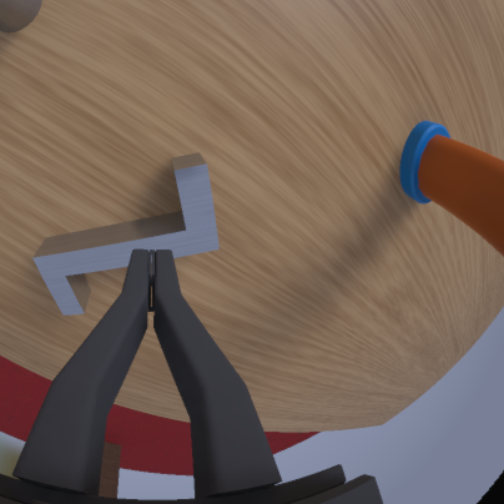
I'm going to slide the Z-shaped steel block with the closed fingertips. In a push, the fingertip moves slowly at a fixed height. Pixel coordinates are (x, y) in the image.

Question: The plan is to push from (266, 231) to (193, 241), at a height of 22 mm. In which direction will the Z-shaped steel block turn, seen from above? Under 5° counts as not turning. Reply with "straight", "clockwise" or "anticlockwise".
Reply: straight
